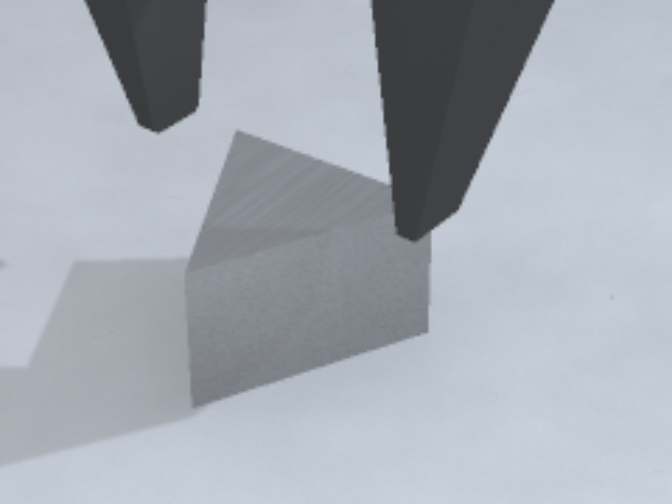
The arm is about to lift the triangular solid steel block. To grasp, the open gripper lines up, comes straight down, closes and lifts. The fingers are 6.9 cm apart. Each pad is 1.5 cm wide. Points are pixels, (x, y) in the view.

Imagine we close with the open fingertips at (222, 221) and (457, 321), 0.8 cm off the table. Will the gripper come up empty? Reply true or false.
false
